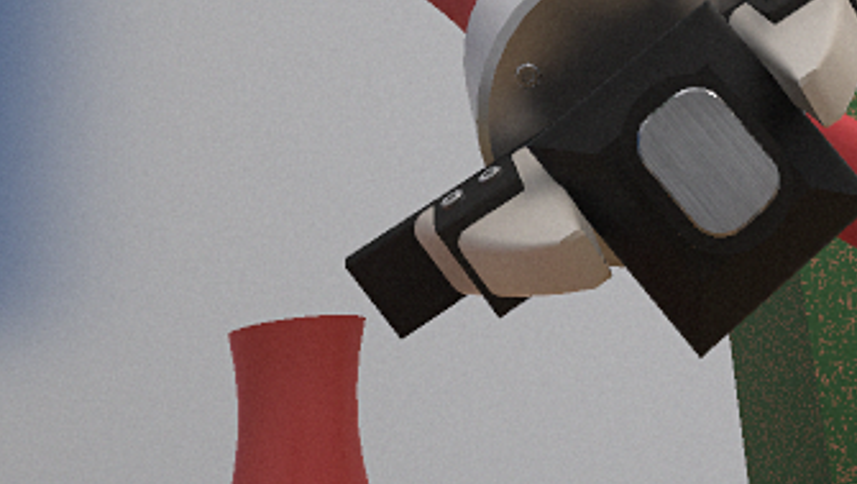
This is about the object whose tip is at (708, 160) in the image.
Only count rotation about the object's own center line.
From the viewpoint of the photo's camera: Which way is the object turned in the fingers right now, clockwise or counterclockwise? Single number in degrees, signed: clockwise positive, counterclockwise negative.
-6

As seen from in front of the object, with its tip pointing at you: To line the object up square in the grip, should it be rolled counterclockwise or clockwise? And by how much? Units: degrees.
clockwise, 6 degrees

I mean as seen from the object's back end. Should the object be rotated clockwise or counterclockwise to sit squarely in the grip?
counterclockwise

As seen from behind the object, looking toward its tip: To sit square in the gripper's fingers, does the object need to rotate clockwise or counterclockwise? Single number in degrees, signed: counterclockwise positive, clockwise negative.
6
